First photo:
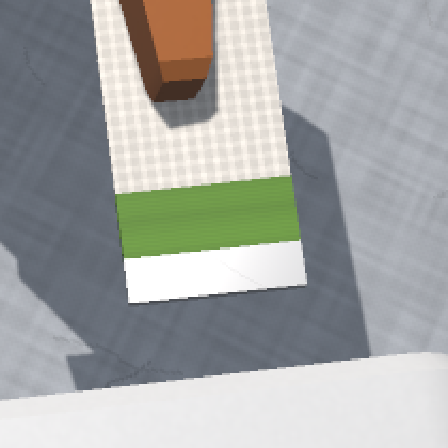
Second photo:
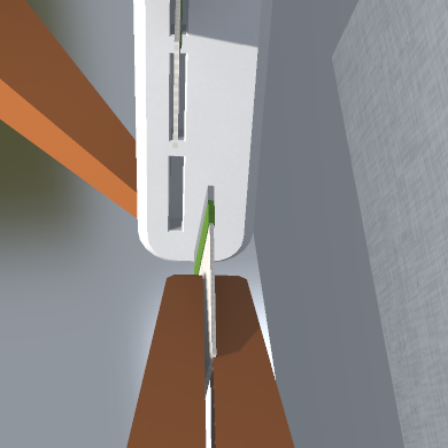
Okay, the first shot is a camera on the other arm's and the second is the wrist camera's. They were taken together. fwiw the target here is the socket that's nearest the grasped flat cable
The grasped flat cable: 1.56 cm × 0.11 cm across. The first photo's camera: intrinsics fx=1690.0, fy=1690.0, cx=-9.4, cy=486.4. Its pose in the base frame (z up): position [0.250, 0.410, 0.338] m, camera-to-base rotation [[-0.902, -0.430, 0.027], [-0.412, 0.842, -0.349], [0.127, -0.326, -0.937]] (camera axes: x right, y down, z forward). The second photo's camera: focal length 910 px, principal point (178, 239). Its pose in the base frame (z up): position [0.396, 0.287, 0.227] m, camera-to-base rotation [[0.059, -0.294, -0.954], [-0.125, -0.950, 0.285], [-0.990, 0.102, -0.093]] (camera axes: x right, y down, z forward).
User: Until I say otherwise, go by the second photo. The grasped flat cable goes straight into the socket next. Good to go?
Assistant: No. Roll the grasped flat cable 7 degrees anticlockwise, as seen from its rear end. Shift the grasped flat cable 5.0 mm to the left and 1.5 mm further from the camera. Then guide it straight in.
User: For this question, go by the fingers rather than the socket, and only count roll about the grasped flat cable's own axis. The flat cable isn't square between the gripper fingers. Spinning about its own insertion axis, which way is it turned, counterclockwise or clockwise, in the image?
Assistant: clockwise
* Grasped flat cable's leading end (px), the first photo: (217, 295)
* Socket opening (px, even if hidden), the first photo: (268, 383)
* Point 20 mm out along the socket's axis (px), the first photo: (229, 158)
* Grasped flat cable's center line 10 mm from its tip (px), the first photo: (202, 186)
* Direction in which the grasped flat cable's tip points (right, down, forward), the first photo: [0.11, 0.98, -0.16]
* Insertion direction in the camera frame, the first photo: [0.14, 0.98, -0.16]
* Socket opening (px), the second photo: (176, 195)
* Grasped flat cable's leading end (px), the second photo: (203, 220)
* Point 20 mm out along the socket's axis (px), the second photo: (174, 265)
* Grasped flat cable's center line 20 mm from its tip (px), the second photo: (204, 300)
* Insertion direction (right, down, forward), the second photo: [0.01, -0.63, 0.78]
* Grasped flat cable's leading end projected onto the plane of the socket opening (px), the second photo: (203, 189)
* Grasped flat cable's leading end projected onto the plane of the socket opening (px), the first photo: (235, 399)
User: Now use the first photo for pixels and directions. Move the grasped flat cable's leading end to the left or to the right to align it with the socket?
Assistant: Right
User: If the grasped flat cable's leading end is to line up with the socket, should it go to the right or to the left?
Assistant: Right
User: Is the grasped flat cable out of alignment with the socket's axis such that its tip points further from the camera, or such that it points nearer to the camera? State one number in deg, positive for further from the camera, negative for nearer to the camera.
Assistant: -1
